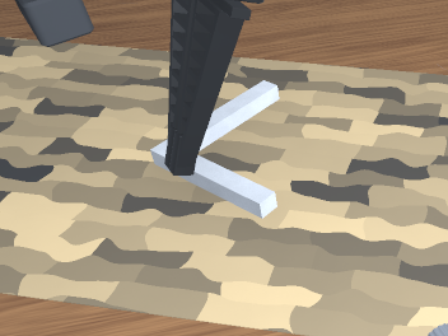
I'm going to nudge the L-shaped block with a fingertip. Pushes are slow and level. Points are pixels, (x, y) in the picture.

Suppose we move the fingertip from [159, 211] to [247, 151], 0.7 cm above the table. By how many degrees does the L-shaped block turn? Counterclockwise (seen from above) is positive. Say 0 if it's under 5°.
22
